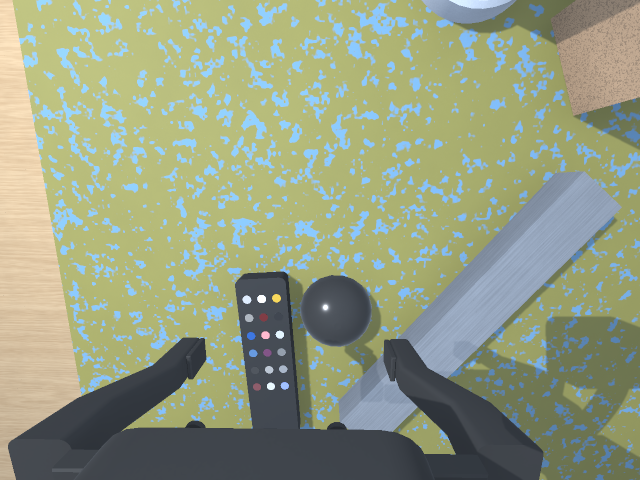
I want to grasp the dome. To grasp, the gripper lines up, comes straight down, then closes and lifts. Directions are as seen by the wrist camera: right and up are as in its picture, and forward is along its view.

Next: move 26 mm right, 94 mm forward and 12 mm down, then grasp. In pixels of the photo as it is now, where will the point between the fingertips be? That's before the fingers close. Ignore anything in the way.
[336, 318]

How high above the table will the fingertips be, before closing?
19 mm

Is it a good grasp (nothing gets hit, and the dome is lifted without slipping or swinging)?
No.

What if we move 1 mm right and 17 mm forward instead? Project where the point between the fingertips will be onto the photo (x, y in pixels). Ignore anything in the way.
[300, 336]

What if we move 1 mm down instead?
[294, 350]

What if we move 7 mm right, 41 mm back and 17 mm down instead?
[305, 452]

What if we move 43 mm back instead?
[281, 403]

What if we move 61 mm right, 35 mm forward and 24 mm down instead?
[402, 366]

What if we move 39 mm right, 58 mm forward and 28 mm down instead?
[360, 357]

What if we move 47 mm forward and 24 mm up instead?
[301, 282]

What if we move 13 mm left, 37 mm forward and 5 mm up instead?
[278, 316]
